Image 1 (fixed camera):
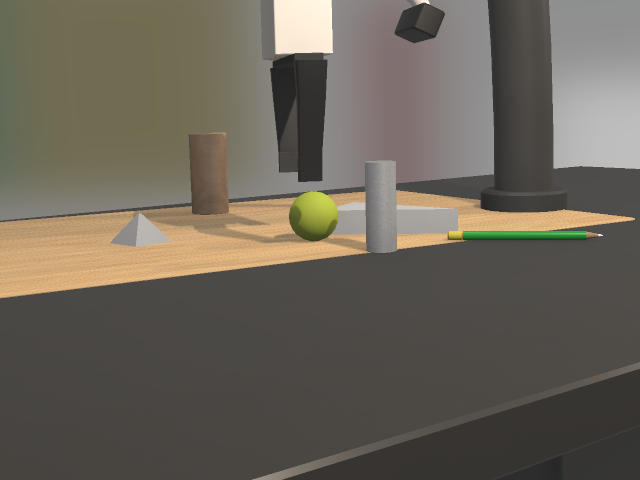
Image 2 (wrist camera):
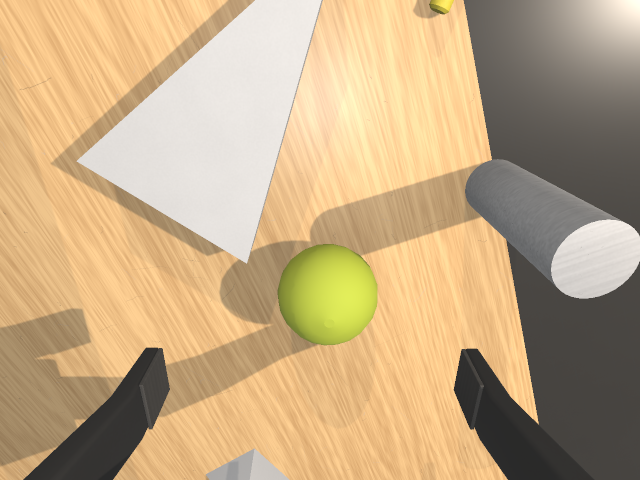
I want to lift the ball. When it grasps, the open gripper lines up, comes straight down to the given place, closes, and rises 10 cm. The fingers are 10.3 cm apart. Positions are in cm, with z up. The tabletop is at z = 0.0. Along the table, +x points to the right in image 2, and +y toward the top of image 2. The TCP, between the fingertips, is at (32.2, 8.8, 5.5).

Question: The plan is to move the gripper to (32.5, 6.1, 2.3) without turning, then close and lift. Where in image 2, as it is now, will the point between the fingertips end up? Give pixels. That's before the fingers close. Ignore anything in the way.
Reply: (320, 366)

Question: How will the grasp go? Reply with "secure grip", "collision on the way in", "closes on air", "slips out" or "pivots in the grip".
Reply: closes on air
